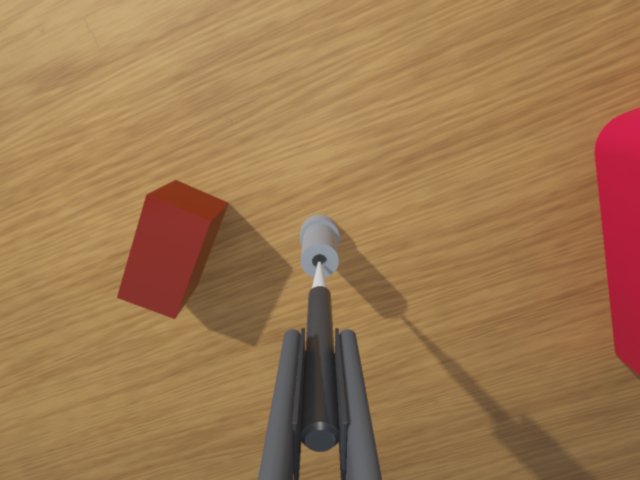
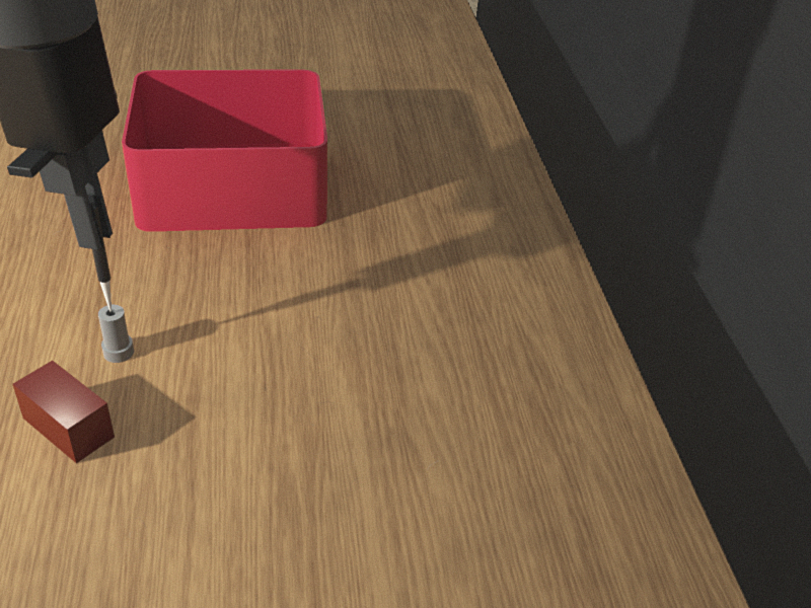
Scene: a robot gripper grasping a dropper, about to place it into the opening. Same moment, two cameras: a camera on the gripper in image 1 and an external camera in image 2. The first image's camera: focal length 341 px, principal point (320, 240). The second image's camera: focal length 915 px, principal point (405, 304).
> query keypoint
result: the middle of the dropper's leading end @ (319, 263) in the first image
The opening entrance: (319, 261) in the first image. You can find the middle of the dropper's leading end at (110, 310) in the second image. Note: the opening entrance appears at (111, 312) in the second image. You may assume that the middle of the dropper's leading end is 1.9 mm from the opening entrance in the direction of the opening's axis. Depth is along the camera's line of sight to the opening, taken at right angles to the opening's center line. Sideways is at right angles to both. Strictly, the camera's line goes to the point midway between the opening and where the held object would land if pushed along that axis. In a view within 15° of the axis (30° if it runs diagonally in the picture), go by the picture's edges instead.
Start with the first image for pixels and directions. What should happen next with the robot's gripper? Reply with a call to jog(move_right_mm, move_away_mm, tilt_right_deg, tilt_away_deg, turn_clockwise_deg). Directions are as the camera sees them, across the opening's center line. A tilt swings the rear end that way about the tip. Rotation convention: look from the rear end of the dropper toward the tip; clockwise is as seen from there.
jog(0.1, -0.1, 0, 0, 0)

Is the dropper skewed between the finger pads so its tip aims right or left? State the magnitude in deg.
0°
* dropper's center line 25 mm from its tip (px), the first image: (319, 290)
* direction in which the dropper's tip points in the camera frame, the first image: [0.00, -0.36, 0.93]
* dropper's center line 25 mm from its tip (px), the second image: (105, 283)
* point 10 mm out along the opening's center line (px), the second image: (108, 301)
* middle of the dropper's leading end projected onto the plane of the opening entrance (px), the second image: (111, 312)
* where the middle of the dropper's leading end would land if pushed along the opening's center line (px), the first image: (319, 261)
